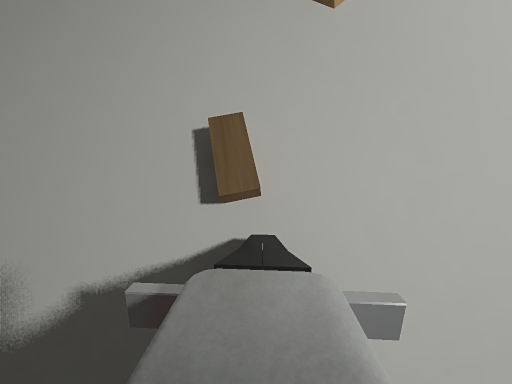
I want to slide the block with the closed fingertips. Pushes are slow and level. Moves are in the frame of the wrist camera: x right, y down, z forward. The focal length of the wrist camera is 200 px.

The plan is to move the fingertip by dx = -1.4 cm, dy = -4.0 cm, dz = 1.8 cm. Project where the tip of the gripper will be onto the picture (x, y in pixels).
(241, 183)

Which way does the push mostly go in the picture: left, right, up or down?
up

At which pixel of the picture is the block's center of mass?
(233, 155)

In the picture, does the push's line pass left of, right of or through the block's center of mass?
Through it

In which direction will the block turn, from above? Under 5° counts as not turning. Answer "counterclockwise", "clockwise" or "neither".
neither
